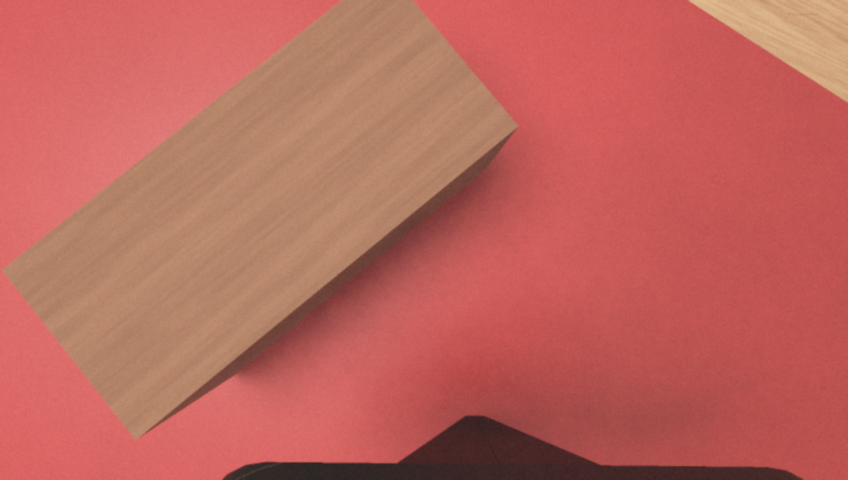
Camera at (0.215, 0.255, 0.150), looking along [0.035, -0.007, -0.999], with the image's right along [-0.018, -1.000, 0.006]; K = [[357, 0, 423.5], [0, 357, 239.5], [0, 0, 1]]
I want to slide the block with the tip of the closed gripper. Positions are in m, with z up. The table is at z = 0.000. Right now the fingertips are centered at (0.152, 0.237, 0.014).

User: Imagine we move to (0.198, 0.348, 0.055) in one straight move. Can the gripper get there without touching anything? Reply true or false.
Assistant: false
